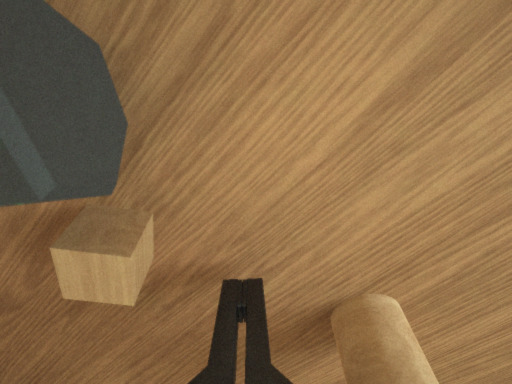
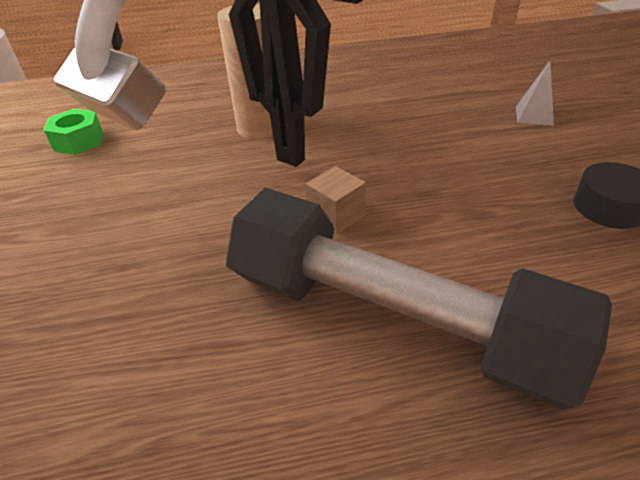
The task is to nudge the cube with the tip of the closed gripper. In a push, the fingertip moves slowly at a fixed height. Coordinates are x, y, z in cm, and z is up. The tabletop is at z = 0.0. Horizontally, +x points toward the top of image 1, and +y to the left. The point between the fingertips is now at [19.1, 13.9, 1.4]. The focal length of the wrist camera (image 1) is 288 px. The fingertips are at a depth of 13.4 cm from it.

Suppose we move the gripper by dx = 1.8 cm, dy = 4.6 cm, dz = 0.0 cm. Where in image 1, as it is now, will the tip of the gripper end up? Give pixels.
[135, 260]

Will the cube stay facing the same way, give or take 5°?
Yes
